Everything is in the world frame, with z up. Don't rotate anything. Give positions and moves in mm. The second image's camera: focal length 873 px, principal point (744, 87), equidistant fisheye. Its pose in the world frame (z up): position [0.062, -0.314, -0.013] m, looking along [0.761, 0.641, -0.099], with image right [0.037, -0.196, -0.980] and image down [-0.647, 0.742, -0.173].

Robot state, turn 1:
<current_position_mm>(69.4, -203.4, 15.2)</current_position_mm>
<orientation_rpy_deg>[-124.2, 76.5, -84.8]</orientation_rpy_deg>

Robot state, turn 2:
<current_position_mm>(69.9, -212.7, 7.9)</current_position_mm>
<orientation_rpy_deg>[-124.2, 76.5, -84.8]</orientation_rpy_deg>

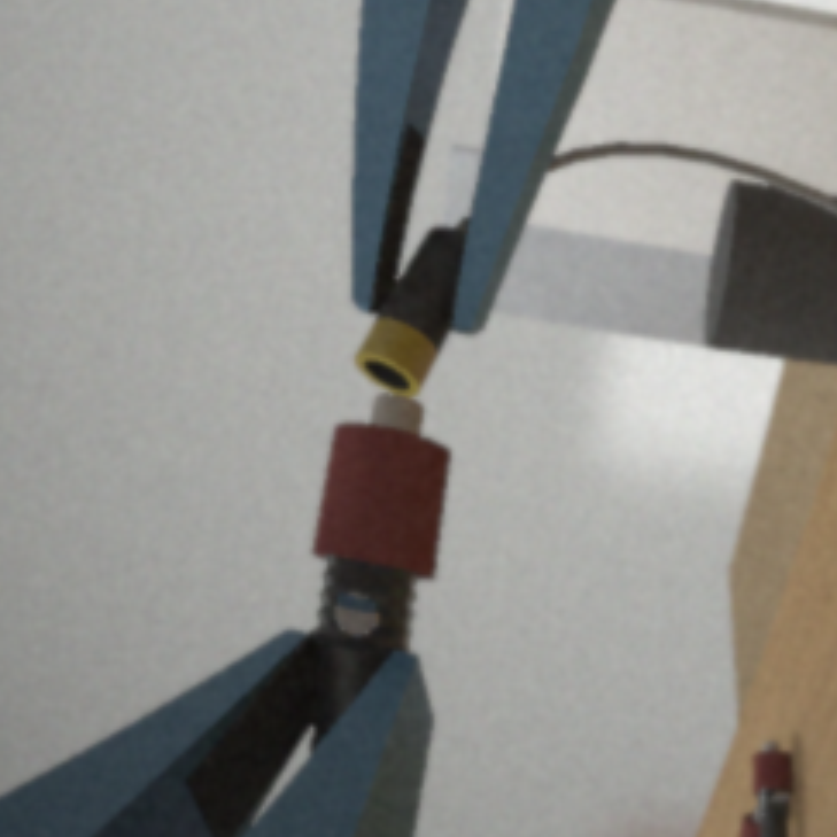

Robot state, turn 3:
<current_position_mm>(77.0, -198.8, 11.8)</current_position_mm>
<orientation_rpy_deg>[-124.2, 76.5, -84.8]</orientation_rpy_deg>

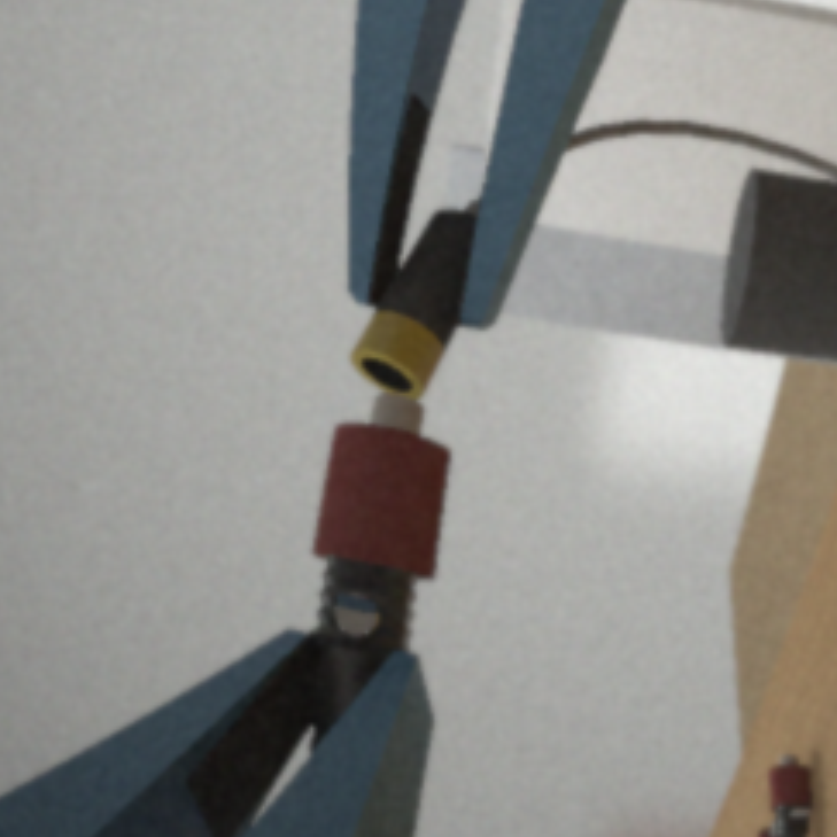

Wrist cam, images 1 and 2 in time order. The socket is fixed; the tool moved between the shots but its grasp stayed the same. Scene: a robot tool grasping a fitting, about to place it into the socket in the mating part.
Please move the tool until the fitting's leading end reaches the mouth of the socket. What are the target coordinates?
(80.4, -199.1, 14.6)
